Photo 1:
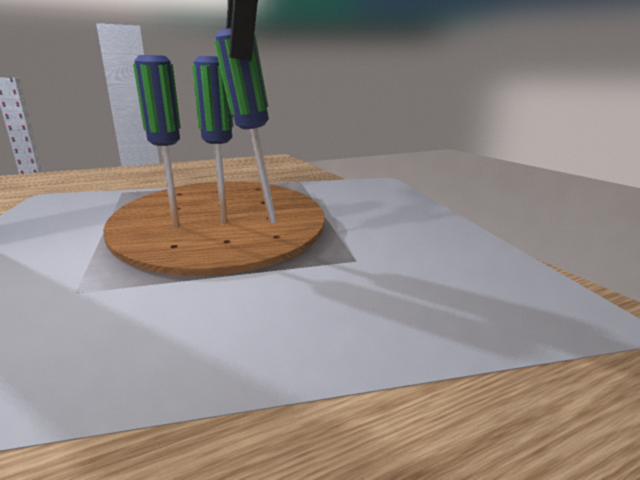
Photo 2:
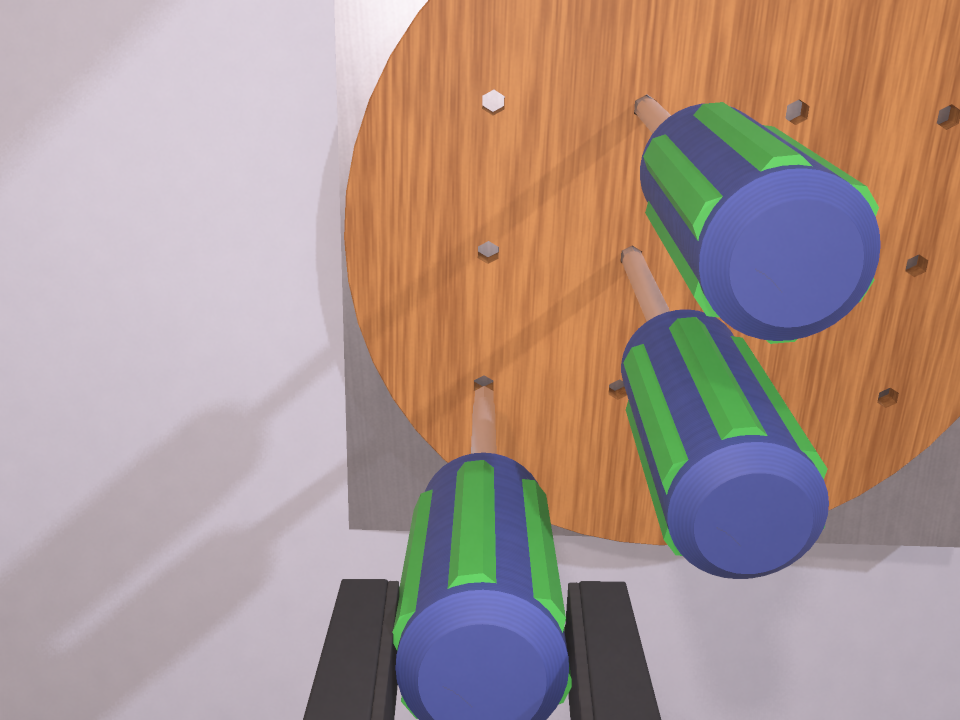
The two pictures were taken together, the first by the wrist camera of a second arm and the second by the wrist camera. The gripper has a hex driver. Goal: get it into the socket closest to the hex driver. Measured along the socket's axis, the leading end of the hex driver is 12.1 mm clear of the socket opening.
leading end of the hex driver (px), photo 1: (272, 222)
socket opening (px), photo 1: (277, 237)
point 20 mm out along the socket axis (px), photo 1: (276, 212)
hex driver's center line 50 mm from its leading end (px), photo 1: (259, 156)
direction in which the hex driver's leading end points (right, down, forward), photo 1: [0.13, 0.87, 0.48]
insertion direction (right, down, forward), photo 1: [-0.03, 0.89, 0.45]
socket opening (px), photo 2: (483, 385)
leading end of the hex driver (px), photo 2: (484, 395)
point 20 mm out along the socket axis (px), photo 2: (483, 420)
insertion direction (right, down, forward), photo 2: [0.01, -0.40, 0.92]
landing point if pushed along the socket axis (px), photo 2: (484, 375)
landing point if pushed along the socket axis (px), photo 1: (273, 237)

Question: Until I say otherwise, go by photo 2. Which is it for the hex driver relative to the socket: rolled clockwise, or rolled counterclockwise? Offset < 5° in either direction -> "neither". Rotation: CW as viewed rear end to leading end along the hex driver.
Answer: neither

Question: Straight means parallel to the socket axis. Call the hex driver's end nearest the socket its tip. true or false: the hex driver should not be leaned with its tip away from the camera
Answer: true

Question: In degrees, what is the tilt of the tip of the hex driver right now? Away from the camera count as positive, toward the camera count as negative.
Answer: +9°

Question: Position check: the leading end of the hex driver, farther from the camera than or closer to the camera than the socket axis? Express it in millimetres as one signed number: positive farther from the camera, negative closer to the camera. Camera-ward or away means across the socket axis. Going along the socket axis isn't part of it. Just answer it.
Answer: -3

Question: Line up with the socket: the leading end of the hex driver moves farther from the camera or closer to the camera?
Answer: farther

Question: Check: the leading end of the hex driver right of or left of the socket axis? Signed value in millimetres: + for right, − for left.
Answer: 0

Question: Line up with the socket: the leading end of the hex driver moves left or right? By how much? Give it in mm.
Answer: 0 mm

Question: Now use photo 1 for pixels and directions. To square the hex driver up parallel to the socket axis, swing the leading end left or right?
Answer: left
